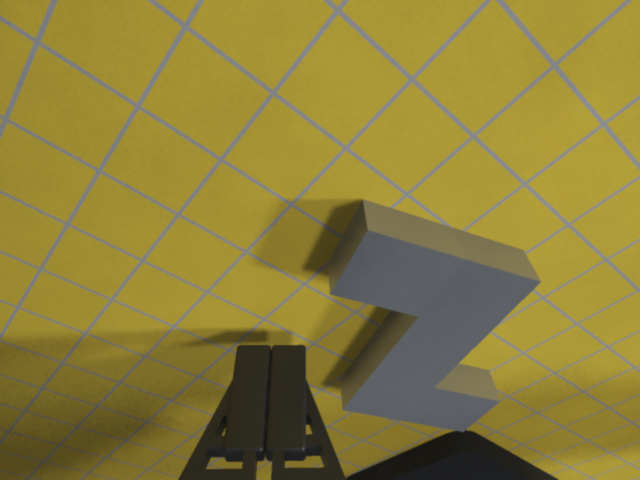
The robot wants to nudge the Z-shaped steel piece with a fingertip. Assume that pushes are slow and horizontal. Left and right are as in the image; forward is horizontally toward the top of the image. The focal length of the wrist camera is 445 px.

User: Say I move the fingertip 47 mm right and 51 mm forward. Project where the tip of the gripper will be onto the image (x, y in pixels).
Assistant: (453, 221)

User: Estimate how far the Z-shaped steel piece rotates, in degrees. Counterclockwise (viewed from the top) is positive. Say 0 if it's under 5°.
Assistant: -32
